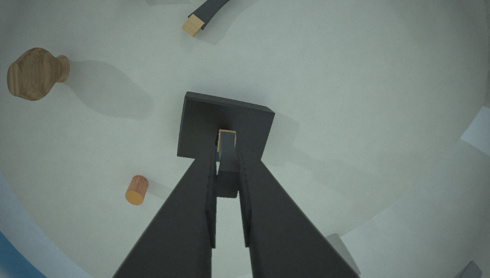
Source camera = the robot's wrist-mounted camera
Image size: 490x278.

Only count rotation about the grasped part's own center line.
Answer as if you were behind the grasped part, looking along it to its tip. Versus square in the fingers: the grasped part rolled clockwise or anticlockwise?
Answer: clockwise
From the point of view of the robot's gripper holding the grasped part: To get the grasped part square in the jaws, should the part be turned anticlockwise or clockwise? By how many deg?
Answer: anticlockwise, 8 deg
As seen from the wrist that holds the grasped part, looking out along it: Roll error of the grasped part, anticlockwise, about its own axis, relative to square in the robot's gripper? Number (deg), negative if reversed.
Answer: -8
